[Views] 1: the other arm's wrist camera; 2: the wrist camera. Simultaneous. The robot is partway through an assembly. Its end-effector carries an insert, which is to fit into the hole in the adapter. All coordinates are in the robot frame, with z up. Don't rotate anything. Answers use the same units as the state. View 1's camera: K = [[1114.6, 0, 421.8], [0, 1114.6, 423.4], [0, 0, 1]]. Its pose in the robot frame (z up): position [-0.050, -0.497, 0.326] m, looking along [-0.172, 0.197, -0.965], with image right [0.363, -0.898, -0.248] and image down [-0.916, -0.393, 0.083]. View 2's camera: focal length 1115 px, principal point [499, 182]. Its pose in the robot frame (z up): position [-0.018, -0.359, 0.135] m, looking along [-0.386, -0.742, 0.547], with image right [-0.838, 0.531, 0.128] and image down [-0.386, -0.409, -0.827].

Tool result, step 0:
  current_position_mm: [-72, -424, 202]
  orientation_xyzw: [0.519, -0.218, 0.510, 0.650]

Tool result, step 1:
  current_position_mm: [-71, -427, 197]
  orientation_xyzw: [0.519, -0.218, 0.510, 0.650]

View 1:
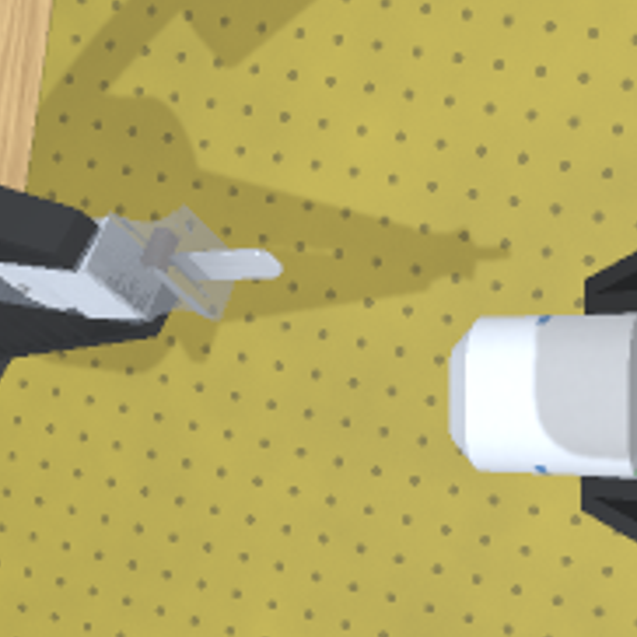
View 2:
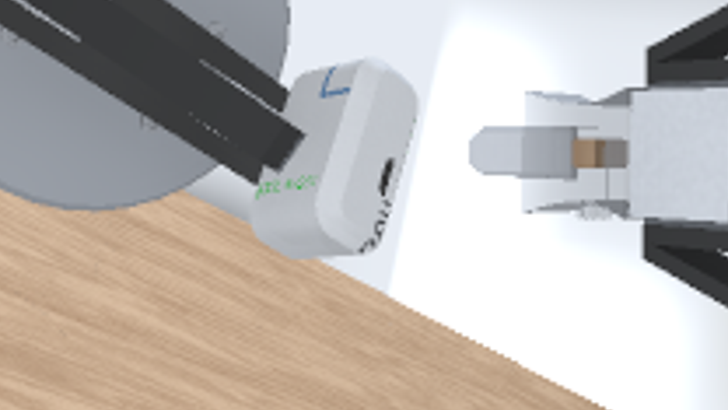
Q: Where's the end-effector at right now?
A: [-71, -427, 197]
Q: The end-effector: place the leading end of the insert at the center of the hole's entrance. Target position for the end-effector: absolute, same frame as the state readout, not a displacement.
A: [-75, -461, 213]
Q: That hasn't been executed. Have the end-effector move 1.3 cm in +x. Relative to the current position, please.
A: [13, 0, 0]
